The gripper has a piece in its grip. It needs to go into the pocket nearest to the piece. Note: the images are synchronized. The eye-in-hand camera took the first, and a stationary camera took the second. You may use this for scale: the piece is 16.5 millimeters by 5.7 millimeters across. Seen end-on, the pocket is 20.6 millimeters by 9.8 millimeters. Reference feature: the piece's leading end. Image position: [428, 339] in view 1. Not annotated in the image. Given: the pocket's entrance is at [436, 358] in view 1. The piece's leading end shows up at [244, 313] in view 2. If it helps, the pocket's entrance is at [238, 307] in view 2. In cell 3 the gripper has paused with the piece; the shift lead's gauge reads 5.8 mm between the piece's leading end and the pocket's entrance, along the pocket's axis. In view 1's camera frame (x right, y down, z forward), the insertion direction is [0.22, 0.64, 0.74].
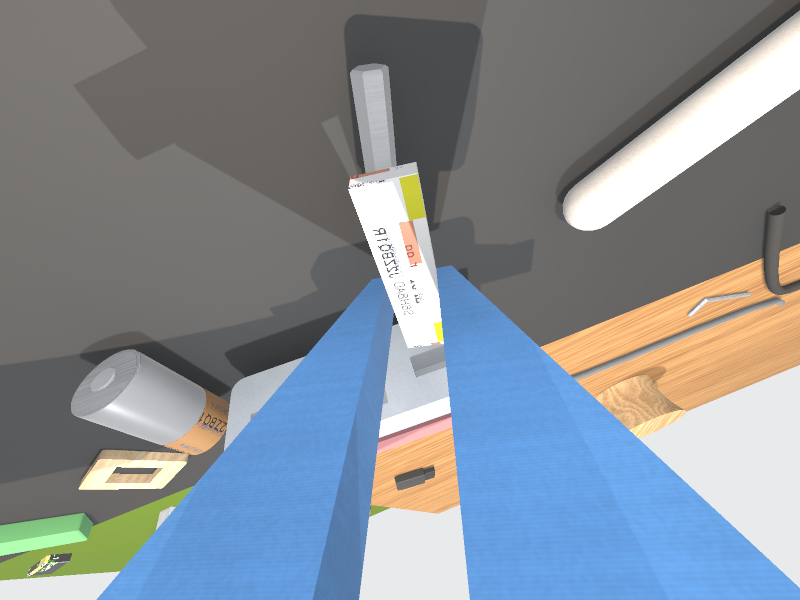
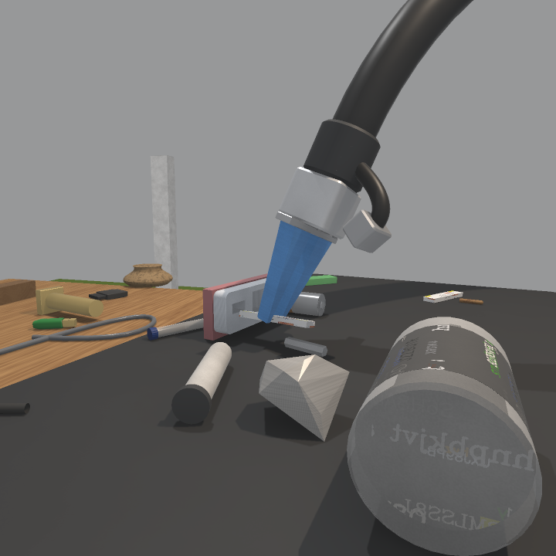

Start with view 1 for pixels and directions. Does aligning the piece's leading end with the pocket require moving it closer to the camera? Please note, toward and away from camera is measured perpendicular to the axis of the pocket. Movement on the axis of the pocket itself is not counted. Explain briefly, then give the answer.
View 1: tip at [428, 339], pocket at [436, 358]
View 2: tip at [244, 313], pocket at [238, 307]
Let g be the gap along the axis, d the offset away from view 1's camera, and s the offset to the right in view 1
s ≈ -1.4 mm
In view 1 it looks 8.0 mm out along the axis: 0.51 g + 0.86 d + 0.01 s = 8.0
In view 2 it looks 6.1 mm out along the axis: 0.81 g + 0.11 d - 0.57 s = 6.1
Solving: g = 5.7 mm, d = 5.9 mm
Final answer: yes
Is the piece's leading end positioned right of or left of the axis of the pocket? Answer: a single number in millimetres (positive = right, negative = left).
-1.4
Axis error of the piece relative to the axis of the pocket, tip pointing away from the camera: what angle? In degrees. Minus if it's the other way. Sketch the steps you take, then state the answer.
If it were straight, the piece would be seen about 34° from end-on
It's seen about 34° from end-on
Its rear end leans 34 - 34 = 0°
Final answer: 0
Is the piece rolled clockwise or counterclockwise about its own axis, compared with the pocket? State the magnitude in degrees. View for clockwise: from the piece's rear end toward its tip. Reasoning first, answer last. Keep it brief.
Across its tip, its midline runs from [407, 342] to [448, 336]
Matched to the pocket, that would run from [408, 346] to [447, 332]
So it's rolled about 14° clockwise
Final answer: 14° clockwise
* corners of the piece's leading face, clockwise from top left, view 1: [407, 336], [447, 330], [449, 342], [408, 348]
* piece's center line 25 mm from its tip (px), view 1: [417, 299]
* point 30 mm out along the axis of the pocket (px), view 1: [424, 313]
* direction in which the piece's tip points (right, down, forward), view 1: [0.22, 0.64, 0.74]
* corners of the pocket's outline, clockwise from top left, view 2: [232, 304], [245, 300], [245, 309], [232, 314]
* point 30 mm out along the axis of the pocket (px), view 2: [265, 311]
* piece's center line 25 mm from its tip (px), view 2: [266, 317]
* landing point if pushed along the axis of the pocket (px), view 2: [239, 312]
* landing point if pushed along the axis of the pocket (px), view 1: [430, 347]
